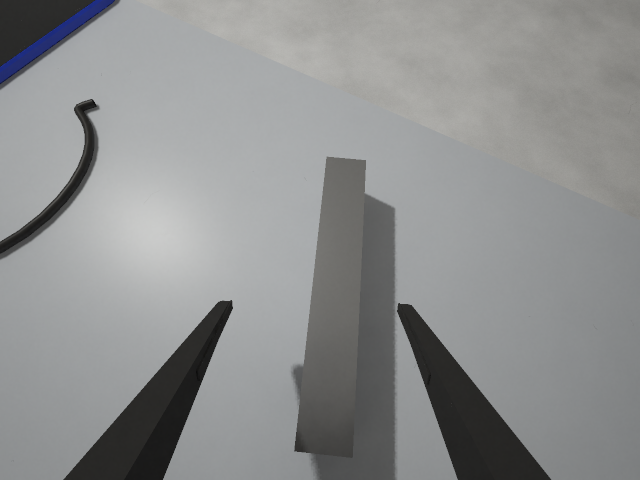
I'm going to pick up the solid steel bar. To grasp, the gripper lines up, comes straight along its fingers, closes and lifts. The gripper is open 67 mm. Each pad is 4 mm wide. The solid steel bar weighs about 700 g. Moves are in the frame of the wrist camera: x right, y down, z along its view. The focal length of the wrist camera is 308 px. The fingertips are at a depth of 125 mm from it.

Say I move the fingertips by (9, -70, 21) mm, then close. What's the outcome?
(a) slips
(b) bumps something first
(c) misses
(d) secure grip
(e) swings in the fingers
c
